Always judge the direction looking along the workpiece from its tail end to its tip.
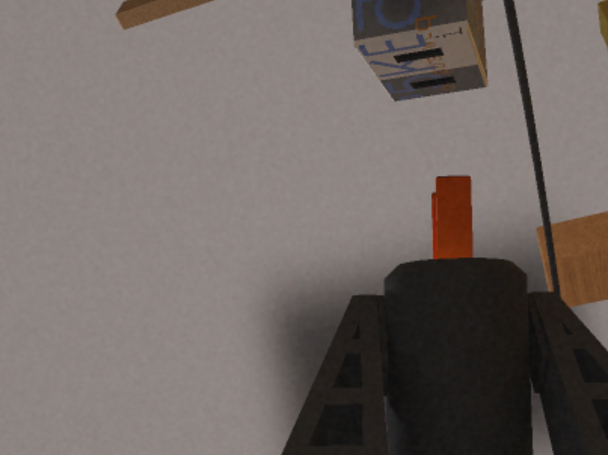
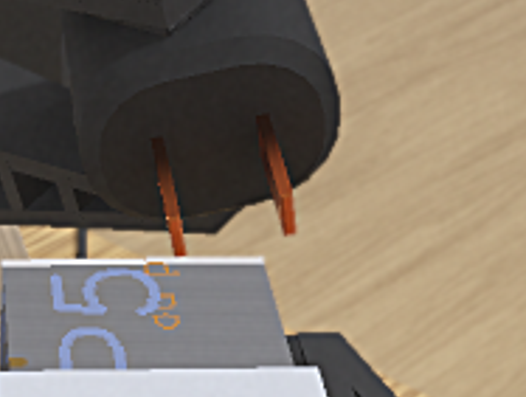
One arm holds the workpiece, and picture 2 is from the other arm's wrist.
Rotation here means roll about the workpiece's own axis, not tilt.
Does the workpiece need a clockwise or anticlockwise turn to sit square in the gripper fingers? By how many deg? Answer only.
clockwise, 3 deg
